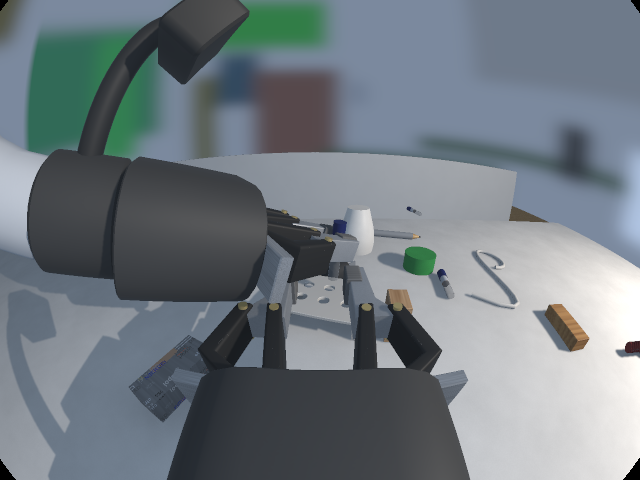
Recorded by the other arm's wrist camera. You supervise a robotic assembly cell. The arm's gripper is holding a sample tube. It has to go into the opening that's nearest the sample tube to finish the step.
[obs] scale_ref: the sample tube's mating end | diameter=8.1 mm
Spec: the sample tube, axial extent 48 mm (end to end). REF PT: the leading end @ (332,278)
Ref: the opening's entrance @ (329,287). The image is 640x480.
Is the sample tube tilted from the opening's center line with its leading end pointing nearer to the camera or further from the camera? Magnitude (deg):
Further, 1 degree
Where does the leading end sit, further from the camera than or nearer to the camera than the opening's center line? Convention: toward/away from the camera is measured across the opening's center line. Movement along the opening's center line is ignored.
Nearer
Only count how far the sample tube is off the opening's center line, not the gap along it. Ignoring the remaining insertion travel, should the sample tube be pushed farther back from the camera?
Yes.
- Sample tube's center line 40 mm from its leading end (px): (338,232)
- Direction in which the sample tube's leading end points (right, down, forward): [-0.09, 0.92, 0.38]
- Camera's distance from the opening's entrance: 20.7 cm
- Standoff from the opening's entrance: 0.0125 m
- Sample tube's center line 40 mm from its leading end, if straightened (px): (334,231)
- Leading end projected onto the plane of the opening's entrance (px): (332,291)
